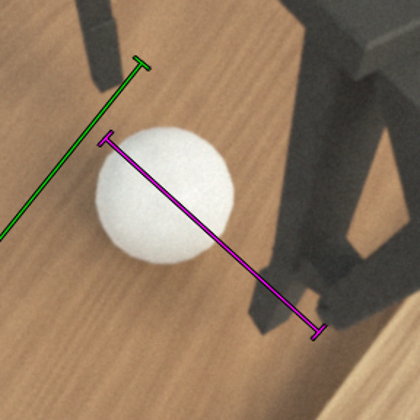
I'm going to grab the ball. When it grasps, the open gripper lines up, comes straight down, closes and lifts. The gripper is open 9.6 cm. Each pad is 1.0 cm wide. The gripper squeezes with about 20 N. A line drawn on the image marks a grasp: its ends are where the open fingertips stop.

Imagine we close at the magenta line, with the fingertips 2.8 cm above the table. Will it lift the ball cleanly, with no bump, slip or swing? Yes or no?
Yes
